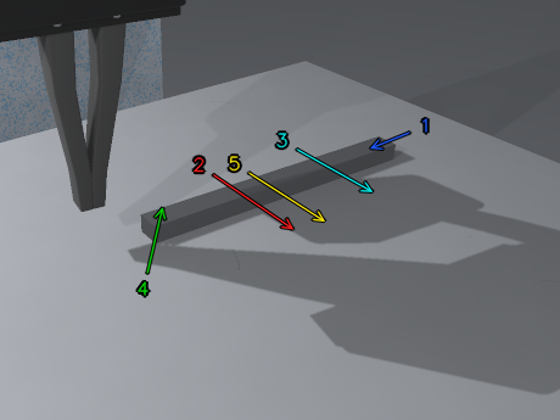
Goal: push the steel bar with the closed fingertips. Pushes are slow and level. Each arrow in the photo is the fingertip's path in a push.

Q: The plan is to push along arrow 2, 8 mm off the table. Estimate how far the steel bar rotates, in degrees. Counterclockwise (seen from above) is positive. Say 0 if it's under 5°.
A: 35
